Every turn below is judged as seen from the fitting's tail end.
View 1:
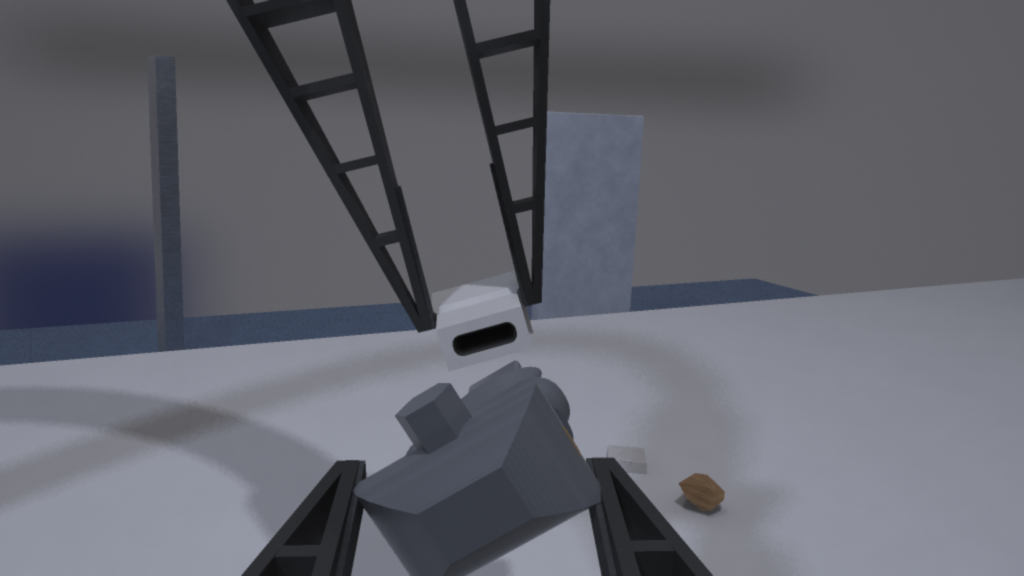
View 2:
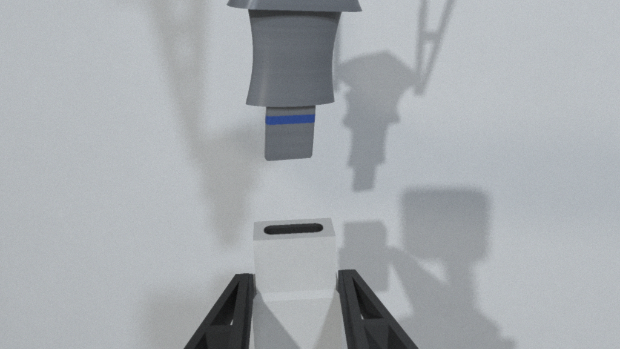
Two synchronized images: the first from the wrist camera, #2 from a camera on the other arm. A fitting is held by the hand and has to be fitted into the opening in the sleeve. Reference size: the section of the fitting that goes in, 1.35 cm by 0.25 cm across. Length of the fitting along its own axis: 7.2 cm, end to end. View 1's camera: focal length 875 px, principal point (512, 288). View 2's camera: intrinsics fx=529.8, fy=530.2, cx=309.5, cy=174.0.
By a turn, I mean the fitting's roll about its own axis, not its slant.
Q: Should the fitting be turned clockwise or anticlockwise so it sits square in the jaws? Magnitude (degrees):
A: Clockwise, 32 degrees
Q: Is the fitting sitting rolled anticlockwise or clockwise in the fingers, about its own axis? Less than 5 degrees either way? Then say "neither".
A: Anticlockwise
